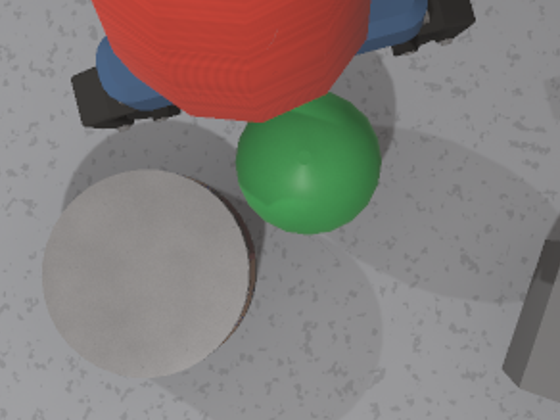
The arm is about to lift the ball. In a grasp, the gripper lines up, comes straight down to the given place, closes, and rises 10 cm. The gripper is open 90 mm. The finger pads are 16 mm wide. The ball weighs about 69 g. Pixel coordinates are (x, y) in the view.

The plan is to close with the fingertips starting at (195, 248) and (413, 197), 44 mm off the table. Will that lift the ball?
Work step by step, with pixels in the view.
Way in: clear.
The fingers overlap it by 11 mm from their tips.
They meet a corner or a slope.
That's too steep for friction to hold.
Answer: No.
